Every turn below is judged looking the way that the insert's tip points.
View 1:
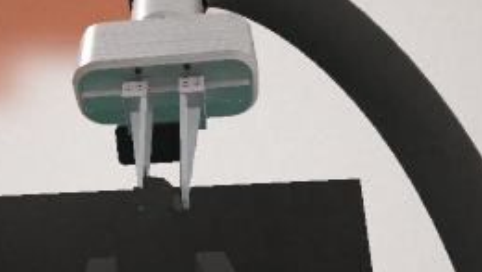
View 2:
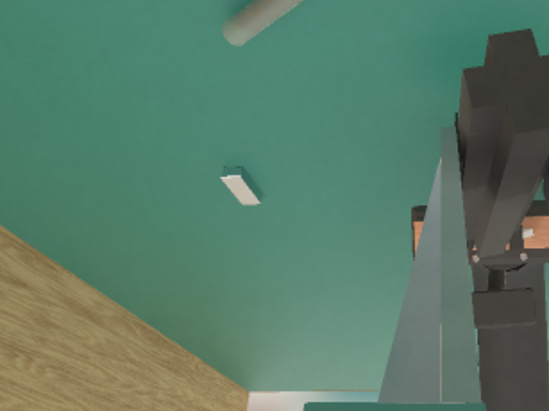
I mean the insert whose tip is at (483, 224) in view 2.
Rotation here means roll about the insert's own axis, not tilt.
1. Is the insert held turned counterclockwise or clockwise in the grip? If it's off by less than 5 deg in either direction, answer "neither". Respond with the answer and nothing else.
counterclockwise
